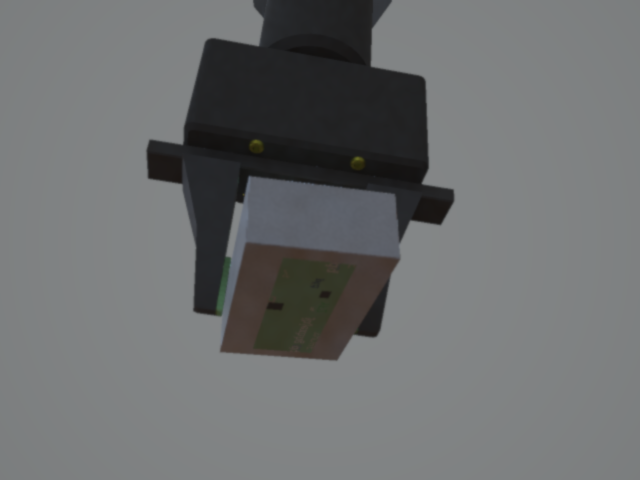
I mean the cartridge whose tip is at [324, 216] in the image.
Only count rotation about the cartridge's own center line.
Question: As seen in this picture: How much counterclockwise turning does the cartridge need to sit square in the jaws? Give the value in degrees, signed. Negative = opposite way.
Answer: -5
